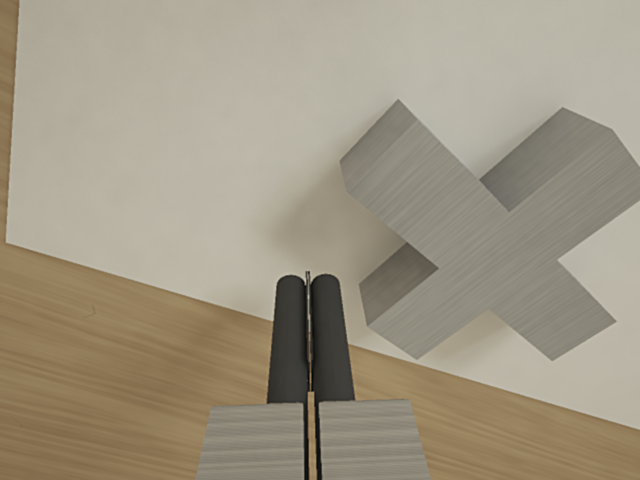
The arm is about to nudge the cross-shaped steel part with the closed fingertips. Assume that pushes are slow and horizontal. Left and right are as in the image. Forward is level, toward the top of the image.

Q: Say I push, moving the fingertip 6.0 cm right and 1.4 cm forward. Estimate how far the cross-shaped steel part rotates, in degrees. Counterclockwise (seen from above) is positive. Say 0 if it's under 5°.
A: 0
